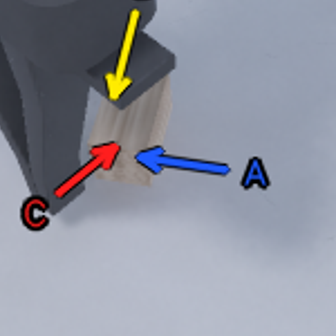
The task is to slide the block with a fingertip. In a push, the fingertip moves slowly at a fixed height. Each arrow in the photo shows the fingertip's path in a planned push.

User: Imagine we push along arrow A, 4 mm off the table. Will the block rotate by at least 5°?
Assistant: Yes

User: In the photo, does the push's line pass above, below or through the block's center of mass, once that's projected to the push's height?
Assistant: Below it

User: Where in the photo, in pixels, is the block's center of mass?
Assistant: [132, 124]

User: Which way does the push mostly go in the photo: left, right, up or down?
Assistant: left

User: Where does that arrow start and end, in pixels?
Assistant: From [225, 169] to [141, 157]
